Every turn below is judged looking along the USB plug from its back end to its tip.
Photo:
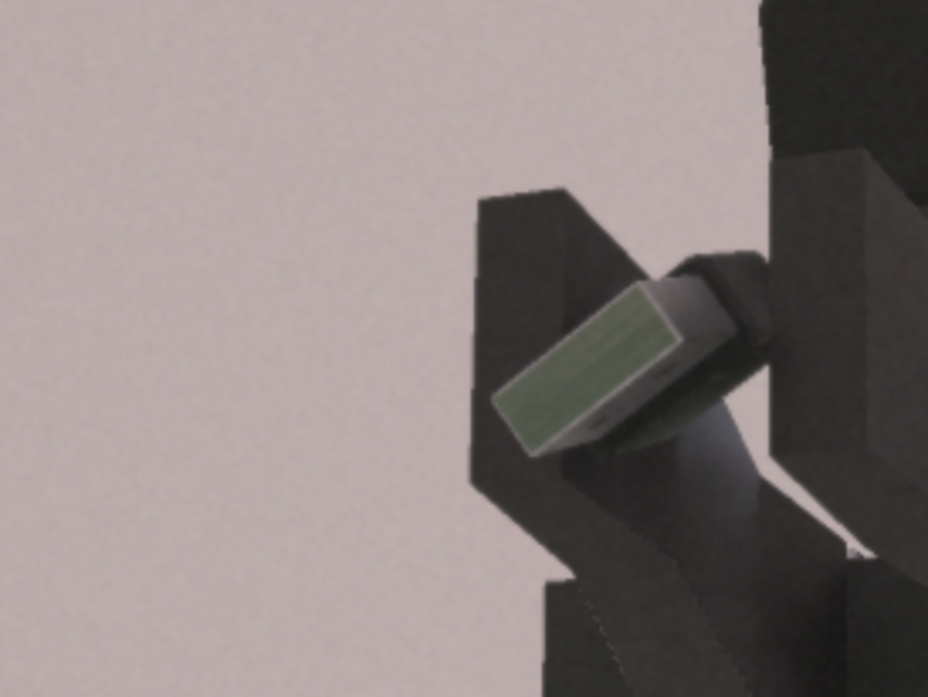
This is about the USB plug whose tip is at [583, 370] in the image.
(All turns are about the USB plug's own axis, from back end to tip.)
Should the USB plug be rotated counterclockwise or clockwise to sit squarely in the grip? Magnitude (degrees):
Counterclockwise, 30°
